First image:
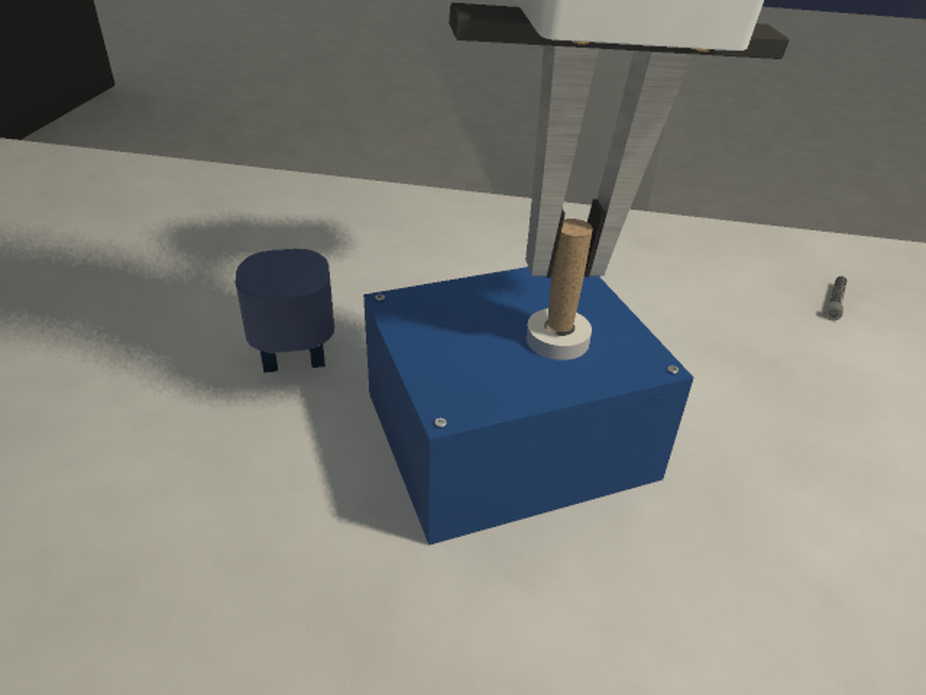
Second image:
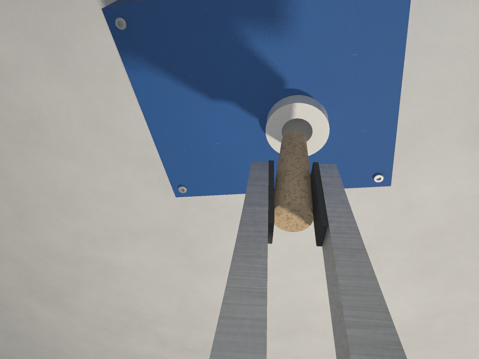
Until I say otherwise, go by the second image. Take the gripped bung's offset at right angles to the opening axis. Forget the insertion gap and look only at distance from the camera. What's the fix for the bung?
Move it toward the camera.

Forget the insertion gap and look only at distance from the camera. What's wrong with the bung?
Too far from the camera.

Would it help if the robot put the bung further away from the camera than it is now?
No

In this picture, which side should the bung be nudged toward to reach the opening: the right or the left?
It should be nudged toward the right.

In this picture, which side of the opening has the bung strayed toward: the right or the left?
It has strayed toward the left.

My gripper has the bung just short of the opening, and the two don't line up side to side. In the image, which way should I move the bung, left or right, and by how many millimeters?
Right, 1.1 mm
